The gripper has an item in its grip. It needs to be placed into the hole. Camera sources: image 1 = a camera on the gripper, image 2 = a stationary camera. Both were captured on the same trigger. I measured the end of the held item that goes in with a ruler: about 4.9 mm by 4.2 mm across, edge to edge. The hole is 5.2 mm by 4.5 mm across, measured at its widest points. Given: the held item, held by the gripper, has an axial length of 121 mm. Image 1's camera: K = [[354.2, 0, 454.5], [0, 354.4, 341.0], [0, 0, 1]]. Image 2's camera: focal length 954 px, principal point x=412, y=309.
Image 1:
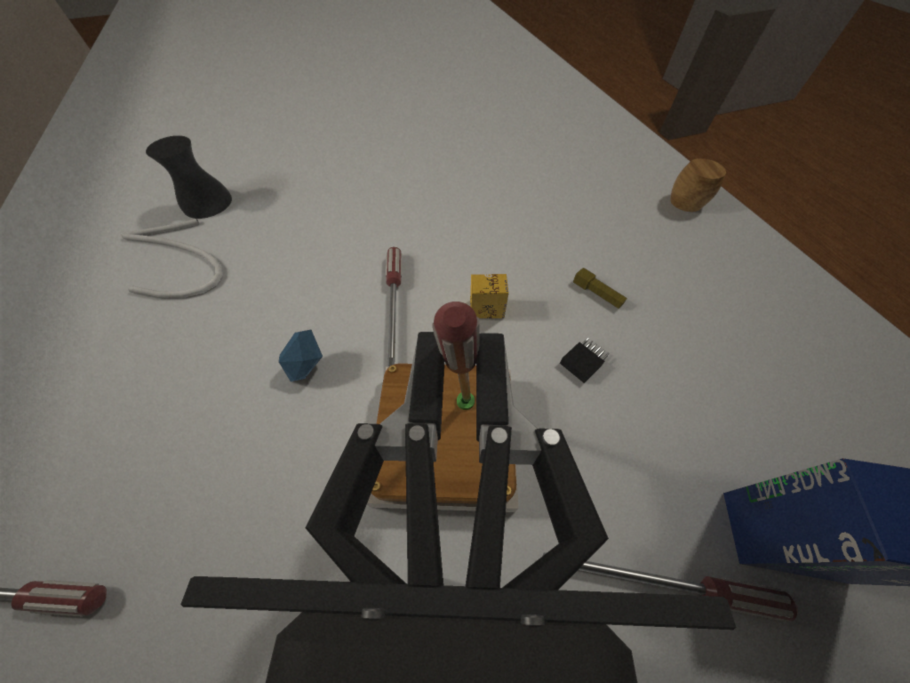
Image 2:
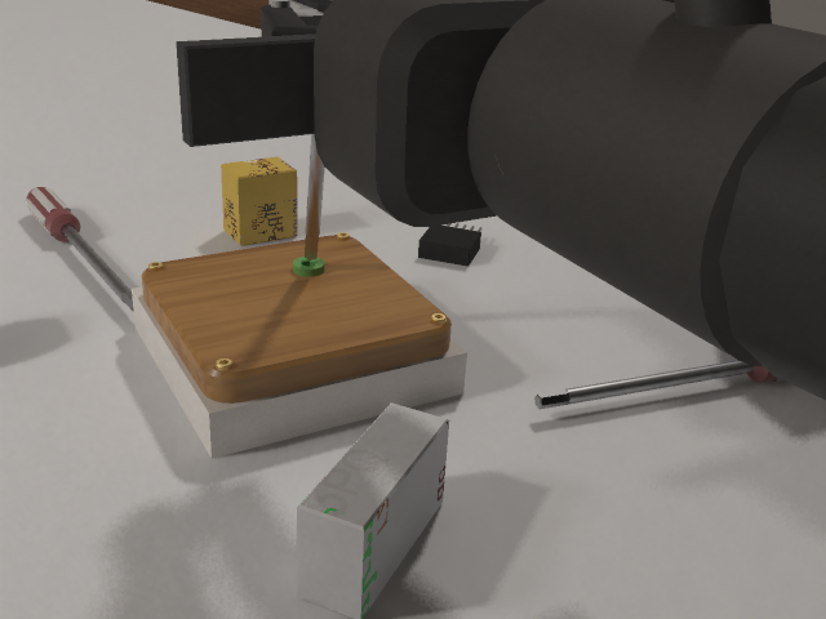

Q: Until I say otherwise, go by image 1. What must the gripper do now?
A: Tilt the item's top 2° to the right and 13° away from the viewer, pivoting on its tip. Shift the item 1 mm to the left. Then push it straight in.
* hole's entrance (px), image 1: x=465, y=399
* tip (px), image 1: x=466, y=398
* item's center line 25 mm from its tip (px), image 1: x=465, y=389
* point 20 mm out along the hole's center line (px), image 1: x=466, y=385
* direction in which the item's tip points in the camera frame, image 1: [0.06, 0.34, 0.94]
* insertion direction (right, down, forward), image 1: [0.01, 0.54, 0.84]
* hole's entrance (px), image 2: x=308, y=262
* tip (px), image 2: x=310, y=256
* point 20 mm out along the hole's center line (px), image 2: x=308, y=207
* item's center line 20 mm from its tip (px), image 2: x=314, y=208
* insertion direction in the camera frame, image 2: [-0.05, 0.89, 0.46]
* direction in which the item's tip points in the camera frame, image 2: [-0.12, 0.76, 0.64]
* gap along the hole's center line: 2 mm
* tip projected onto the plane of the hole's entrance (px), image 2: x=310, y=262
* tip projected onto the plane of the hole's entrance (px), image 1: x=466, y=400

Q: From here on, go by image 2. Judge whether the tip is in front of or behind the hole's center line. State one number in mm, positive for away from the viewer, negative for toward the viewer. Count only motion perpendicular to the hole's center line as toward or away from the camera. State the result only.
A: 0

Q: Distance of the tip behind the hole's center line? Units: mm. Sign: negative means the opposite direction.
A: 0
